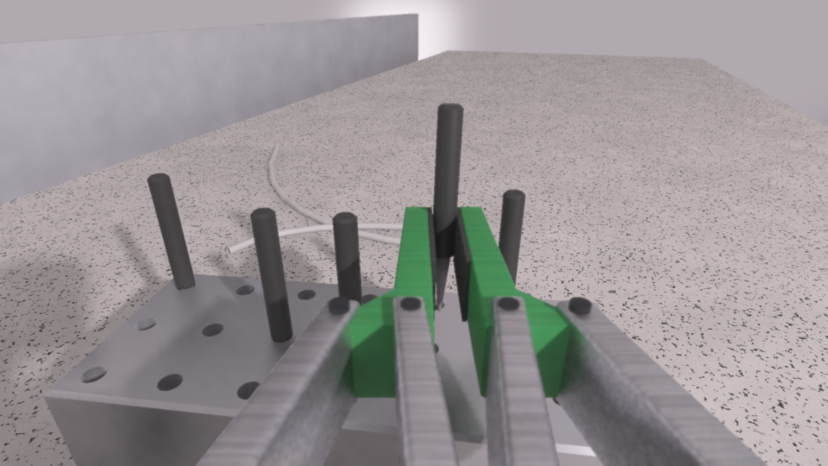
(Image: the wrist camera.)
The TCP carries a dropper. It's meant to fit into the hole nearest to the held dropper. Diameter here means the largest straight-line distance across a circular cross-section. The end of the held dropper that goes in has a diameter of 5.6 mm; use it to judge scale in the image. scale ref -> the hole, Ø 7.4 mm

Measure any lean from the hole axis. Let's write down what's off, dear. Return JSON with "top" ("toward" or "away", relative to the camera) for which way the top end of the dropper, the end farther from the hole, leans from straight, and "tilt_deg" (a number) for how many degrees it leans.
{"top": "away", "tilt_deg": 4.0}
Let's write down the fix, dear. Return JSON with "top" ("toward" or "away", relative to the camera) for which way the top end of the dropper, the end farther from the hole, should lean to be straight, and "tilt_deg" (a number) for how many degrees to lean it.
{"top": "toward", "tilt_deg": 4.0}
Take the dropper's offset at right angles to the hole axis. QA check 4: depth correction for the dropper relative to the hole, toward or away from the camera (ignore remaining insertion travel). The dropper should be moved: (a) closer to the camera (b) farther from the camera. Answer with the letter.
a
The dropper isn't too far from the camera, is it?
Yes, it is.
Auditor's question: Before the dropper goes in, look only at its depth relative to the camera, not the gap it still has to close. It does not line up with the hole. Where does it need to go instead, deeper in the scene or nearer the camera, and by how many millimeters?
Nearer the camera, 7.0 mm
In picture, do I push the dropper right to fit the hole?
No
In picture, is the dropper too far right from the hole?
Yes
